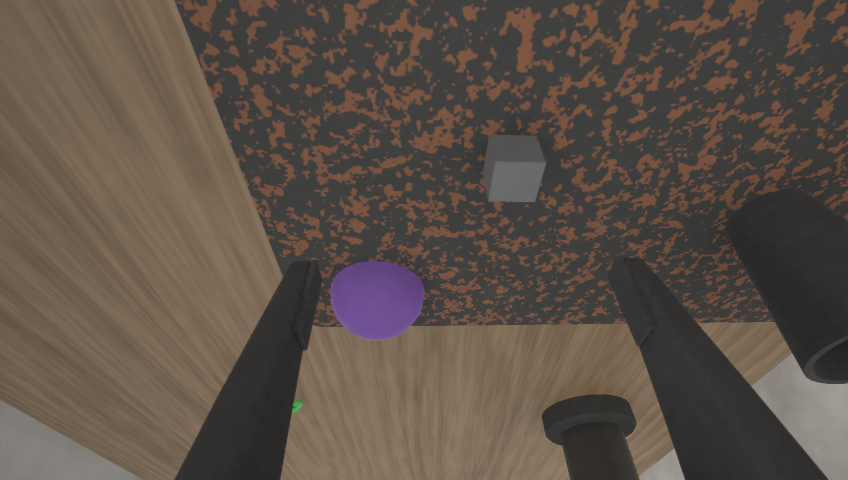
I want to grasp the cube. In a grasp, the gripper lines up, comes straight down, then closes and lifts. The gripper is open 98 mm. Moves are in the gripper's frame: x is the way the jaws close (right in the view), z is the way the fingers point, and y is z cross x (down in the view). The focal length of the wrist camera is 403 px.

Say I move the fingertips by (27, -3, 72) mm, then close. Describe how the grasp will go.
It's held firmly, and lifts cleanly.
